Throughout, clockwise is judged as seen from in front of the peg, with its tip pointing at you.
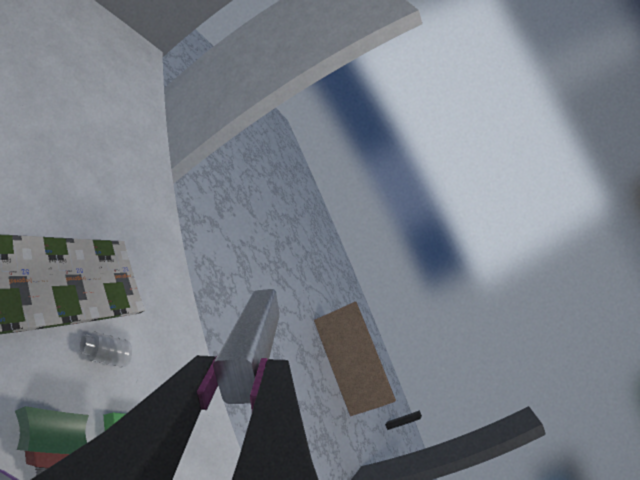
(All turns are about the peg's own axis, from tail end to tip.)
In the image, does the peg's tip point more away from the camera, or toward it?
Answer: Away
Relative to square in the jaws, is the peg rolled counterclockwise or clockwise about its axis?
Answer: Clockwise
